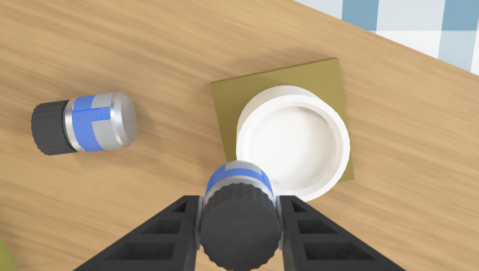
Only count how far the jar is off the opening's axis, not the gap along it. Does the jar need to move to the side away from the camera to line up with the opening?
No
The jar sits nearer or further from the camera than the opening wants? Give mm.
Further, 9.3 mm.
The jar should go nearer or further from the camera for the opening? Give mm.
Nearer, 9.3 mm.
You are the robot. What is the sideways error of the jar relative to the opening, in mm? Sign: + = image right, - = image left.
-21.9 mm
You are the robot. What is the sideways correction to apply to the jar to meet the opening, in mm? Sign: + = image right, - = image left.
+21.9 mm
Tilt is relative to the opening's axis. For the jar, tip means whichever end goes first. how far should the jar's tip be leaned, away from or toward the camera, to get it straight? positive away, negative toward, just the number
-2°
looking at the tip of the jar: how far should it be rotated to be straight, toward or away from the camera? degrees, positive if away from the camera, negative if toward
-2°
